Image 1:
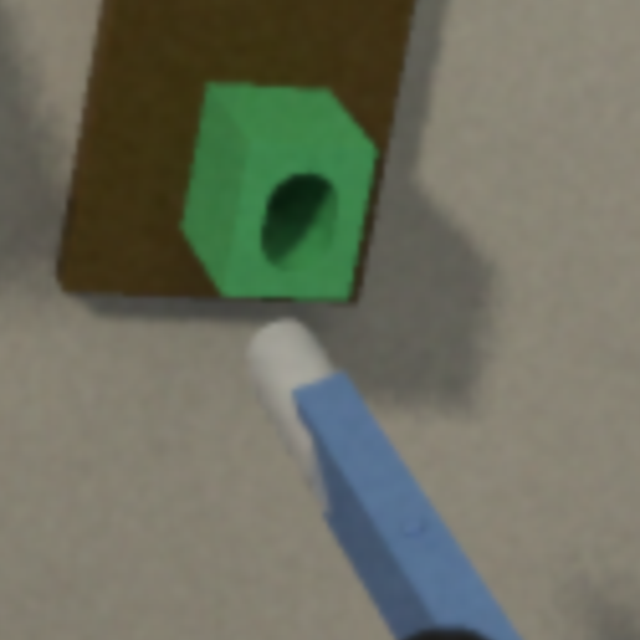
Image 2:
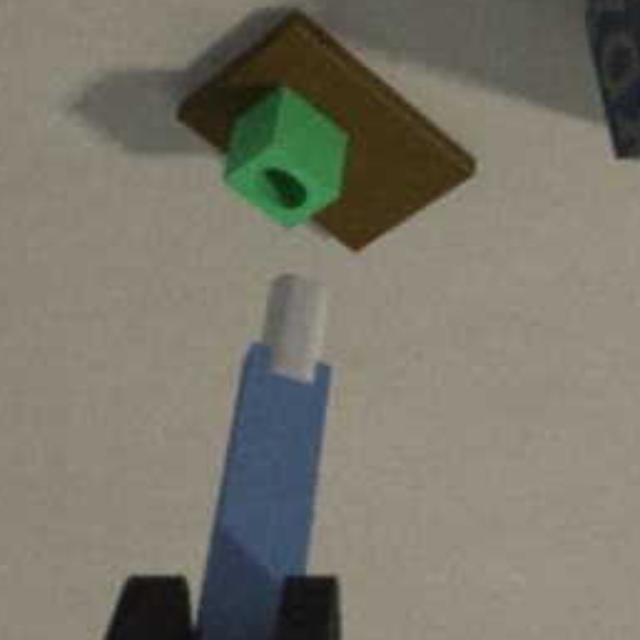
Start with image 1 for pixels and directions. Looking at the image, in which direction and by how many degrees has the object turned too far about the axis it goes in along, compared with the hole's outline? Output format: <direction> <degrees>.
counterclockwise 23
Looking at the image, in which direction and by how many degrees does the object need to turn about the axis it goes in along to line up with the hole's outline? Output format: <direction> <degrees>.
clockwise 23
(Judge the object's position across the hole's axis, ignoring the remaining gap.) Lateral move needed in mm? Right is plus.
7 mm
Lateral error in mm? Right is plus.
-7 mm
